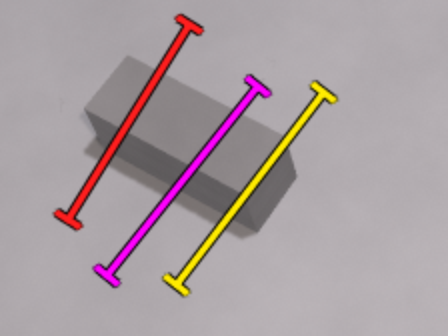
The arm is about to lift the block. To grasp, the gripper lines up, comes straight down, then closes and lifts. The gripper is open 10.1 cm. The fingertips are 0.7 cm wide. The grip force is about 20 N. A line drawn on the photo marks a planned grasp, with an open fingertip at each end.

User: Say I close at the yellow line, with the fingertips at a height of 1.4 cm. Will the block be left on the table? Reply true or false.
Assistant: false
